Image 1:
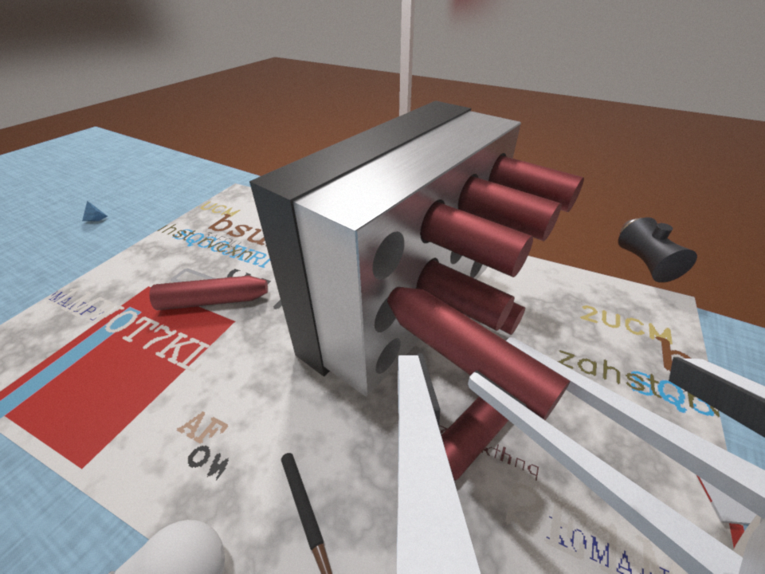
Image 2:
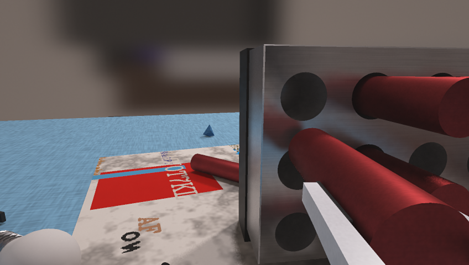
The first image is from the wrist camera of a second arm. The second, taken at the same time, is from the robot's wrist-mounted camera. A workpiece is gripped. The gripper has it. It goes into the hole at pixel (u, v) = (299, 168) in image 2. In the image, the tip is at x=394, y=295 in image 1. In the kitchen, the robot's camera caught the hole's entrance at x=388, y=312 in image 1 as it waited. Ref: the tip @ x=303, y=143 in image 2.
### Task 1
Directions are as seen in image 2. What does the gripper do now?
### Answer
Swing the workpiece's tail end 7° right, pivoting on its tip. Move the workpiece 1.39 cm toward the bottom of the picture. Then guide it straight in.

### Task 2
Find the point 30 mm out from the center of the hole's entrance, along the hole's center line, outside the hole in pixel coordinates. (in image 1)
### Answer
x=439, y=341

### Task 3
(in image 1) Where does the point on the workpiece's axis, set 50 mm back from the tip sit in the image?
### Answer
x=485, y=356

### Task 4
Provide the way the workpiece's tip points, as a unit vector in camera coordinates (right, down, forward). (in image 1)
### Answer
[-0.70, -0.47, 0.54]

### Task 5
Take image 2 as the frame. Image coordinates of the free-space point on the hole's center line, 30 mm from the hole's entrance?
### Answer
x=328, y=195

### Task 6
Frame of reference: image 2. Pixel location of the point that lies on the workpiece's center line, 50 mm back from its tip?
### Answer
x=349, y=186

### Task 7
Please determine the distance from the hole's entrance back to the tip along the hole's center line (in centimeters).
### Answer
0.39 cm

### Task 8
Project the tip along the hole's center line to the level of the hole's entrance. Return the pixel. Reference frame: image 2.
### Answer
x=300, y=141

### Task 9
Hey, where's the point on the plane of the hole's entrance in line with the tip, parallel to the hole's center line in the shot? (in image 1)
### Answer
x=388, y=292

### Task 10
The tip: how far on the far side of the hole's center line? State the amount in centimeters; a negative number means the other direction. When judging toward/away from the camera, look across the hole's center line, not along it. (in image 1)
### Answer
-1.11

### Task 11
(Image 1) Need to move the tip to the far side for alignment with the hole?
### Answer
yes
